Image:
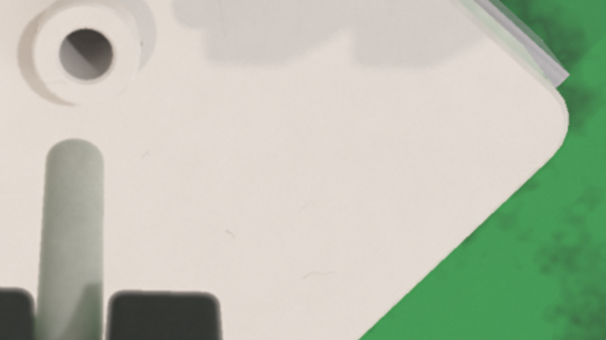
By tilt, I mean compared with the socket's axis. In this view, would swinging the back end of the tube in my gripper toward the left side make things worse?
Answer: No
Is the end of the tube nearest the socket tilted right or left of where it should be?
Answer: left
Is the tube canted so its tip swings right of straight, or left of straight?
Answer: Left
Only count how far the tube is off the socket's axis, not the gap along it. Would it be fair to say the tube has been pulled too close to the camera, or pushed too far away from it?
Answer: pushed
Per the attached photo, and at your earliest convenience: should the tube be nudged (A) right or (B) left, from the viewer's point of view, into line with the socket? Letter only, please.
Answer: B
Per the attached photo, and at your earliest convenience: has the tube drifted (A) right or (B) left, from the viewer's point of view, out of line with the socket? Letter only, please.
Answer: A
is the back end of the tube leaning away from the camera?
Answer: yes
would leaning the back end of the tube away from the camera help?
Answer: no
